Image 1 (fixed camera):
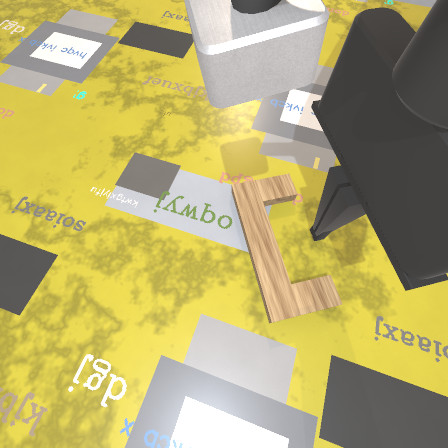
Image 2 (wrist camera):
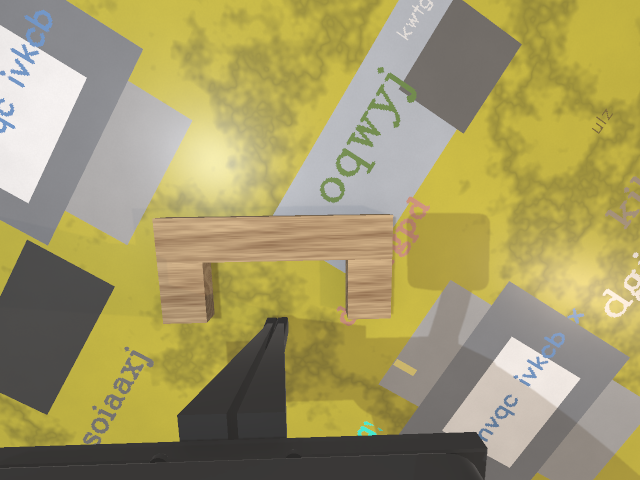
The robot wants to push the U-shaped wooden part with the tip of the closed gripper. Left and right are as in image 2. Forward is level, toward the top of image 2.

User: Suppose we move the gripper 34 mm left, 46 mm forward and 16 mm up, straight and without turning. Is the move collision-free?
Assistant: Yes.

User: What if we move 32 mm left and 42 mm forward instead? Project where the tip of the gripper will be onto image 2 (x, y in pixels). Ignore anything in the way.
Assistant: (221, 258)

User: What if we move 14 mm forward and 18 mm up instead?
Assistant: (272, 315)

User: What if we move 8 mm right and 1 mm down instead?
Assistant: (291, 323)
